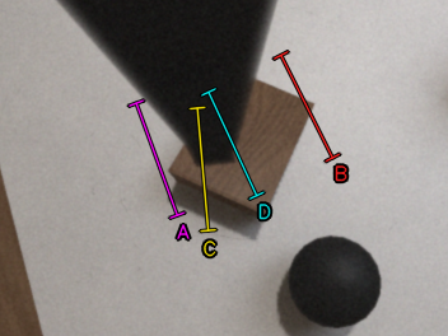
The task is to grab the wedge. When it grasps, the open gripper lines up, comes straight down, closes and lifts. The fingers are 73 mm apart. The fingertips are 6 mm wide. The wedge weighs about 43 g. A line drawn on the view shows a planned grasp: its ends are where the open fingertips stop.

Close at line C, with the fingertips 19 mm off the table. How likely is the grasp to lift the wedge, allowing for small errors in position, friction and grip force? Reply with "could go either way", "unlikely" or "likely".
unlikely
